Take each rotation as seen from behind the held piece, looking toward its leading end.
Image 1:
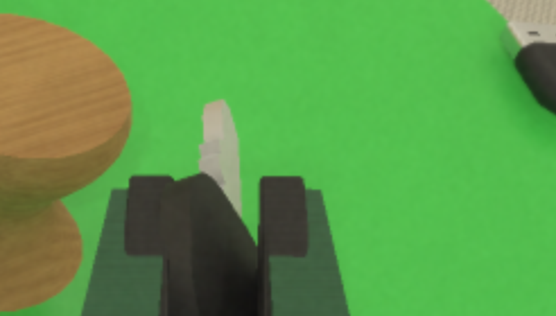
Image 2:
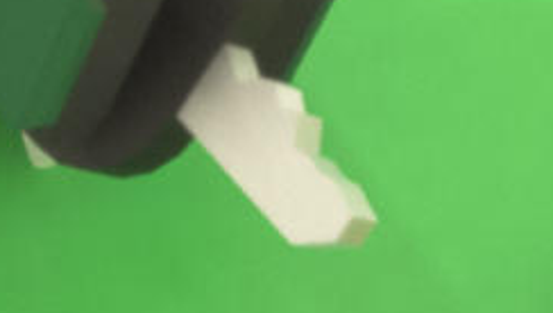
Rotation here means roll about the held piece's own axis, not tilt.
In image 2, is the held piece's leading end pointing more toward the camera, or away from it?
Toward

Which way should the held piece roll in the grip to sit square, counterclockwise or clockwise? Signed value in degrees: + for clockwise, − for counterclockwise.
+24

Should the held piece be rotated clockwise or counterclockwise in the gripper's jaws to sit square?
Clockwise
